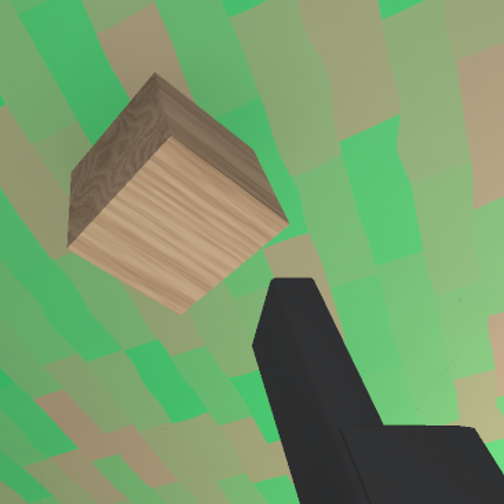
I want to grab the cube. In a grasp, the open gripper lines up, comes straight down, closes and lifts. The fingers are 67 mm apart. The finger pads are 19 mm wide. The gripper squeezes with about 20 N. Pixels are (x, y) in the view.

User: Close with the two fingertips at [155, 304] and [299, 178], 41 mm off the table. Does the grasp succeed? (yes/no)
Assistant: yes
